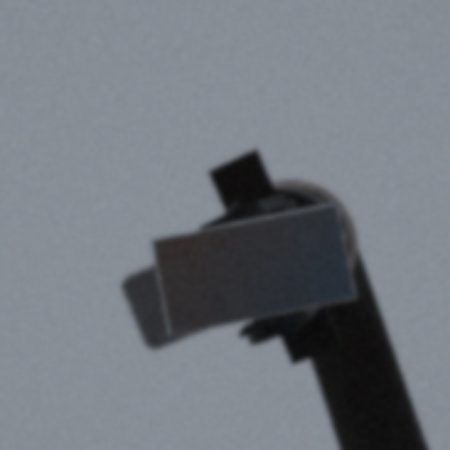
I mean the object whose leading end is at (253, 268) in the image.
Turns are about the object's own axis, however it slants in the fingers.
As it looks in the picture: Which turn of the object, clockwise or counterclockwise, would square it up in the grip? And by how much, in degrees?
counterclockwise, 12.4°
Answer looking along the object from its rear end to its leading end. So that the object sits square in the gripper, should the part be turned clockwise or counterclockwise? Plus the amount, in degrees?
clockwise, 12.4°
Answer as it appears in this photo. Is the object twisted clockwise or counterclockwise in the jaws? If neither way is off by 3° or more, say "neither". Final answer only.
clockwise
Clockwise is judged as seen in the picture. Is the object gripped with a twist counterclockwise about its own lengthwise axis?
no
